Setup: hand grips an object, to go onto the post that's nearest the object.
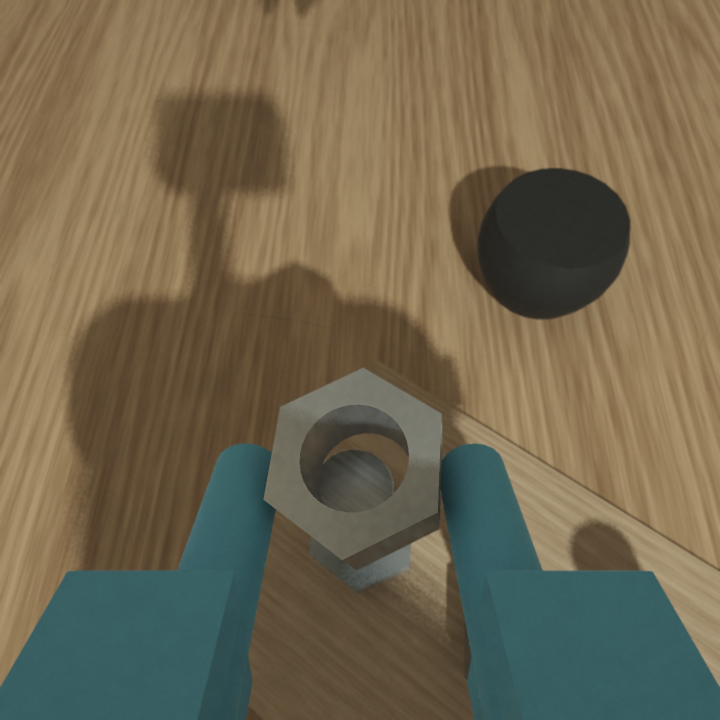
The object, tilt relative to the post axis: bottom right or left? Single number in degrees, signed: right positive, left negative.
6
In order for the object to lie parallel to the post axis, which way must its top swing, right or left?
right
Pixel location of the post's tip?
(353, 487)
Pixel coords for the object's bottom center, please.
(366, 479)
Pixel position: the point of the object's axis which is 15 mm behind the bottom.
(355, 459)
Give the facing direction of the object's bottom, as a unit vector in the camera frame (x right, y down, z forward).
[0.15, 0.45, 0.88]
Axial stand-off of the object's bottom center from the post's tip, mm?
Can't tell exactly when looking along the axis: roughly 0 to 13 mm. A side view would help.
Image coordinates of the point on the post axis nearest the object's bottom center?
(351, 477)
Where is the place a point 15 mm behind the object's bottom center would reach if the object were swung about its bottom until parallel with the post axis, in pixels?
(363, 459)
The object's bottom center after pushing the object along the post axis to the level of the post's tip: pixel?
(367, 488)
